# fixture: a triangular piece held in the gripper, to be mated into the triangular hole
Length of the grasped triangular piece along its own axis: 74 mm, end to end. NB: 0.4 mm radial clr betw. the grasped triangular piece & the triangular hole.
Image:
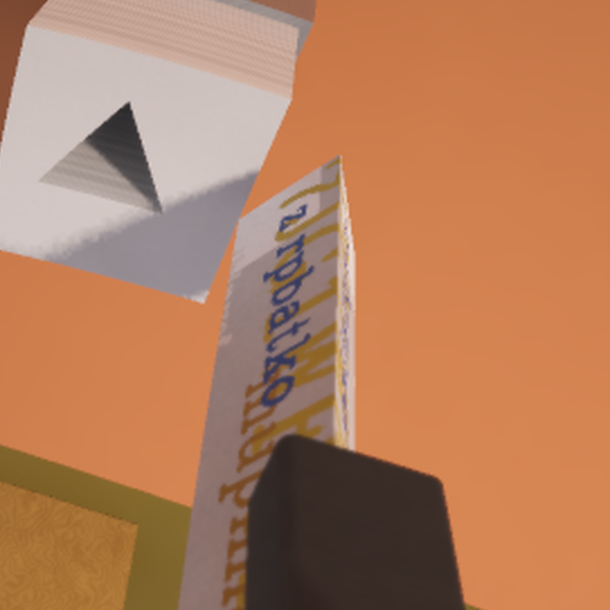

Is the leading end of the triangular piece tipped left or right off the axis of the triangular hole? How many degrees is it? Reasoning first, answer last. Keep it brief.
Leading end at (311, 210)
30 mm back along its center line: (301, 358)
If it were straight, that would be at (305, 356)
The difference has a component of 2.4 px left
At about 9.35 px/mm, that's 2.4 / 9.35 = 0.3 mm
Its rear end leans asin(0.3 / 30) = 1° that way, so its leading end points right
=> 1° right
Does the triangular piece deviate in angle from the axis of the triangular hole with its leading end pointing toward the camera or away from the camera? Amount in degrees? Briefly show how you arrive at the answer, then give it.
Leading end at (311, 210)
30 mm back along its center line: (301, 358)
If it were straight, that would be at (305, 356)
The difference has a component of 2.9 px away from the camera
At about 7.16 px/mm, that's 2.9 / 7.16 = 0.4 mm
Its rear end leans asin(0.4 / 30) = 1° that way, so its leading end points toward the camera
=> 1° toward
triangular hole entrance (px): (109, 166)
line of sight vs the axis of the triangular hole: 31°
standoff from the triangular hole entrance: 2.8 mm
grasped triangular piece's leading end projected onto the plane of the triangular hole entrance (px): (311, 199)
